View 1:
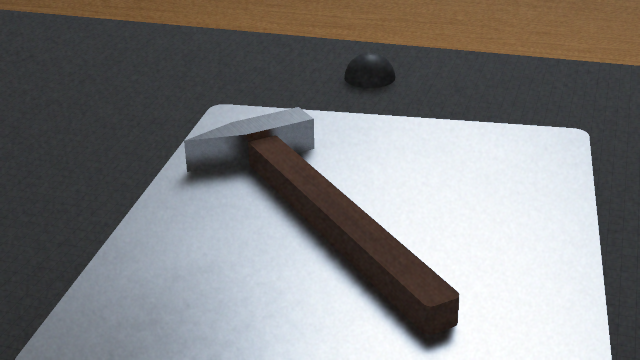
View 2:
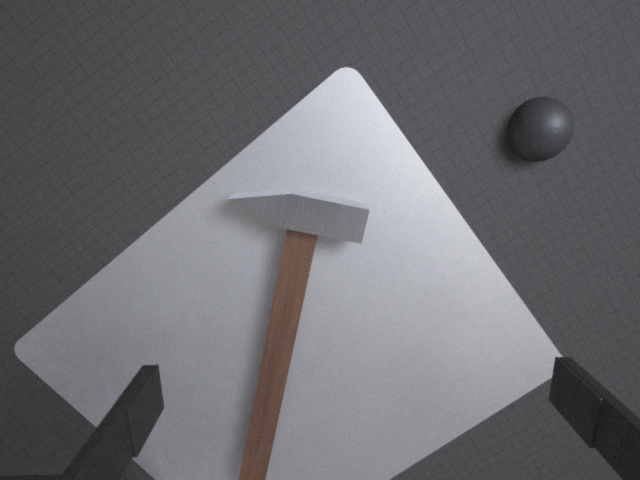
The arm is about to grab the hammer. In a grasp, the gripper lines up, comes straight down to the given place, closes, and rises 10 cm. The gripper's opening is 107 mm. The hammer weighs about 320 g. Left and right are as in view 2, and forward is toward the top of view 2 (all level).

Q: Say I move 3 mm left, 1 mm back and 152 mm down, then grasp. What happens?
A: It slips out as the fingers close.
